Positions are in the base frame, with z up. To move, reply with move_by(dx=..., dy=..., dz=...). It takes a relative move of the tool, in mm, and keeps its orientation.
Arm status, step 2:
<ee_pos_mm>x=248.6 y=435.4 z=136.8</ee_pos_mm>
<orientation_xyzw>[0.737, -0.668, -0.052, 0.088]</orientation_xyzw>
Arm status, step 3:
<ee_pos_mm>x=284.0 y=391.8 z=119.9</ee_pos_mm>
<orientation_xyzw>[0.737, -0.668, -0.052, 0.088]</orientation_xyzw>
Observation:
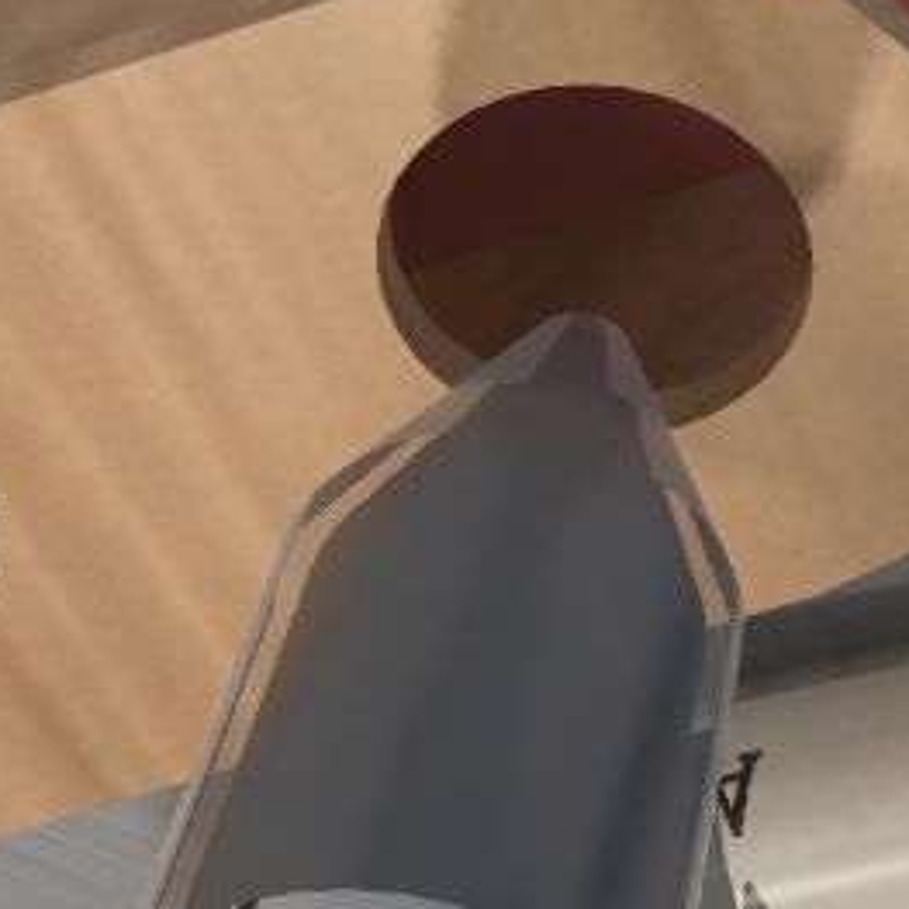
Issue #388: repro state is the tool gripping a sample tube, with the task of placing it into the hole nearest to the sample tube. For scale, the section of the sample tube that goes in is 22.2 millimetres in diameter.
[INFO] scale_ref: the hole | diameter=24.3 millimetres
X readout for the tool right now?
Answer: 284.0
